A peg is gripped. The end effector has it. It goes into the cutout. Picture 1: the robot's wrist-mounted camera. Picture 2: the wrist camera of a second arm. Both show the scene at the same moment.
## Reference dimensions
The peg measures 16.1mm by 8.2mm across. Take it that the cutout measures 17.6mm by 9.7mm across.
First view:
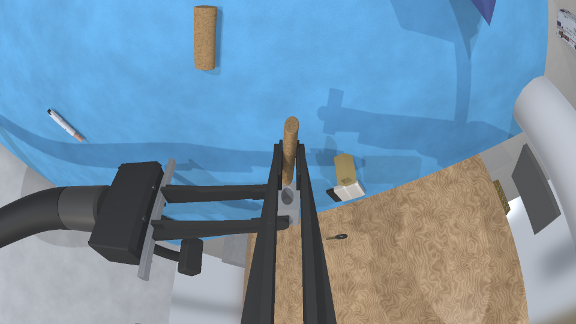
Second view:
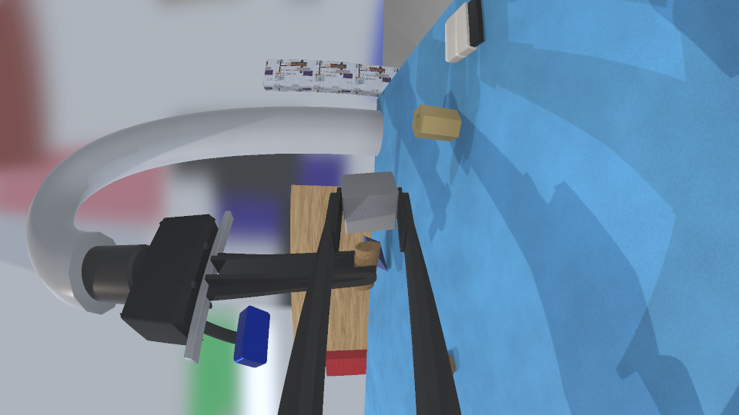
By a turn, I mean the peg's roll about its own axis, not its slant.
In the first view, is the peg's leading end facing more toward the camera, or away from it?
Away
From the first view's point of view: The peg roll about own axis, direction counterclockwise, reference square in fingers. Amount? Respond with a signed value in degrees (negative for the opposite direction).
-7
